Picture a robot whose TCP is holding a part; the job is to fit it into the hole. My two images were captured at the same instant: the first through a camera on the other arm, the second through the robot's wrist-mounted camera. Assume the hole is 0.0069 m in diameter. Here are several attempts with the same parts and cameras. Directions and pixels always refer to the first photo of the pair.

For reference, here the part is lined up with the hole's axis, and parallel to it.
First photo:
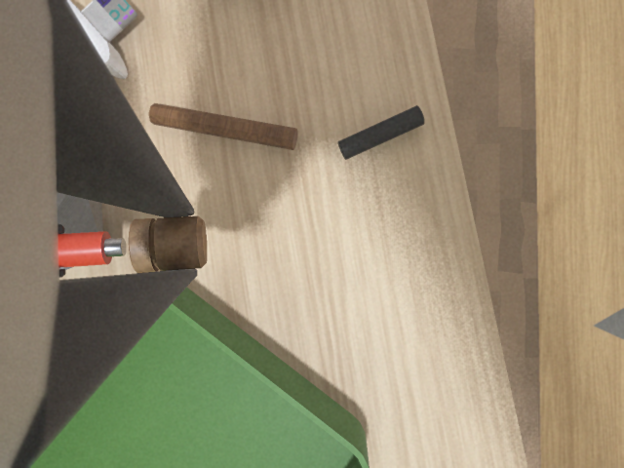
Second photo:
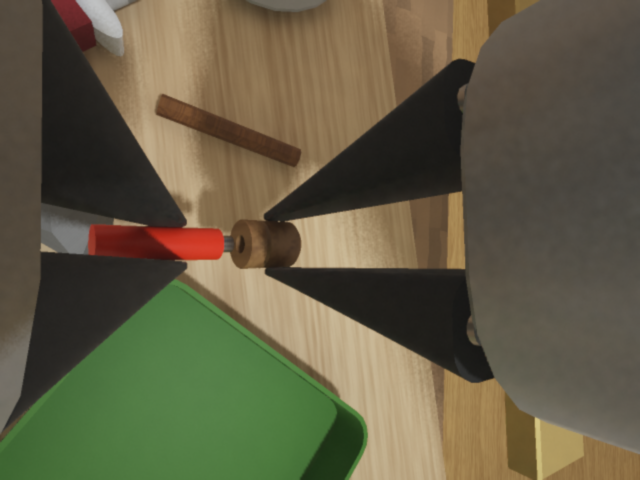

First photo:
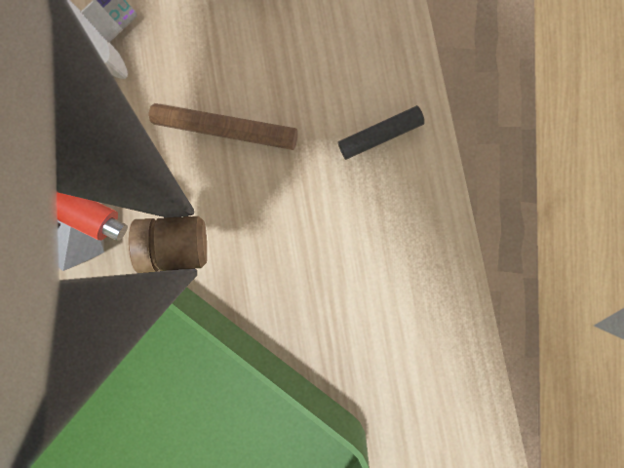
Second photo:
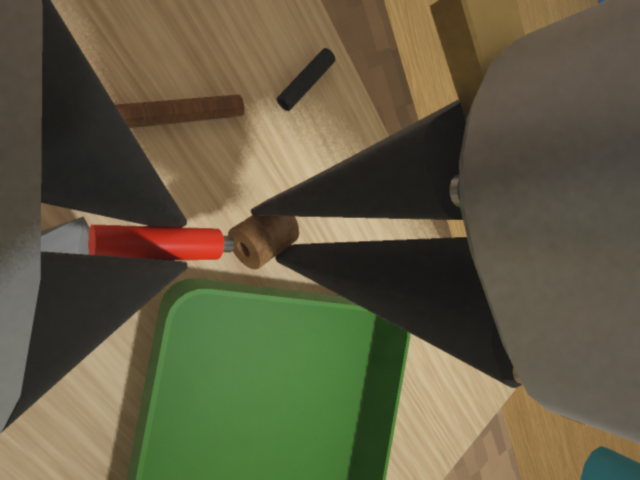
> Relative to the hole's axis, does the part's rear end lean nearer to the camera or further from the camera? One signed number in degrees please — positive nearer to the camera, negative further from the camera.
-4
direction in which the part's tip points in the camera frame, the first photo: [0.88, 0.46, 0.10]

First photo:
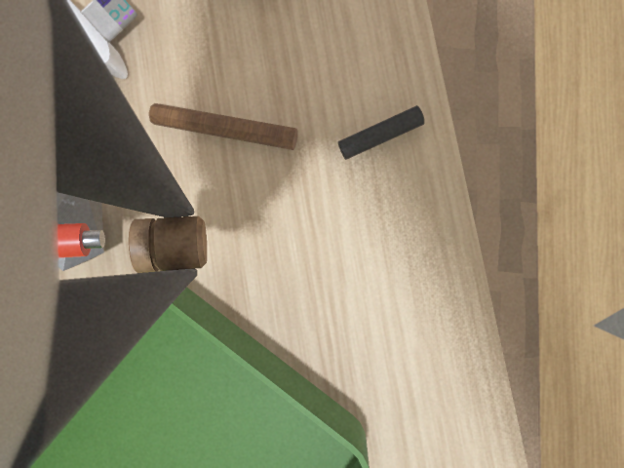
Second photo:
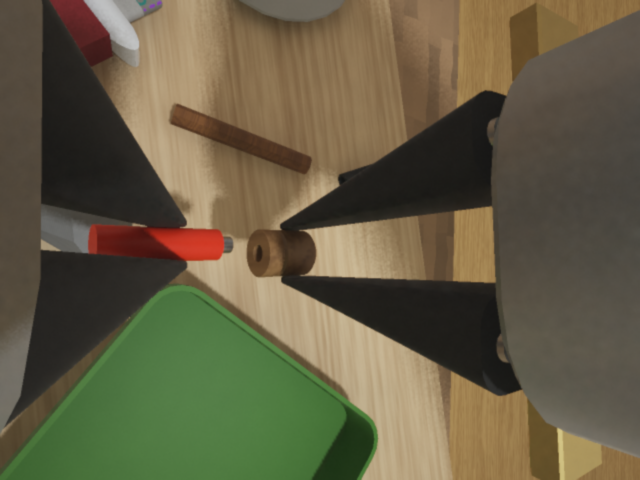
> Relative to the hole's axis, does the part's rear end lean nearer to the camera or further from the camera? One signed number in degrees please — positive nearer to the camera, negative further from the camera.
2
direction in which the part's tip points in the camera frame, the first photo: [0.98, -0.05, 0.22]

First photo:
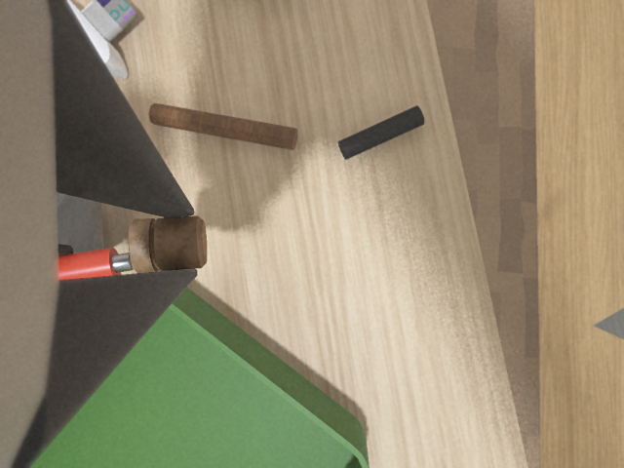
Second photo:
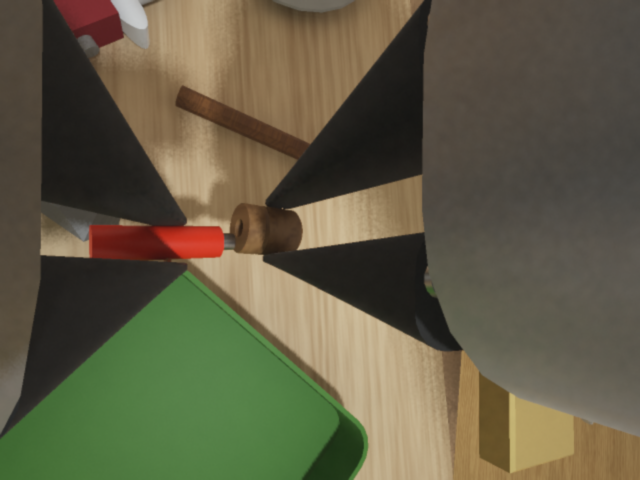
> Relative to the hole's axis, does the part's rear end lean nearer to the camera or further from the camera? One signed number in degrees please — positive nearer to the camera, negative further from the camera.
-1
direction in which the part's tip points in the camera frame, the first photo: [0.97, -0.16, 0.17]
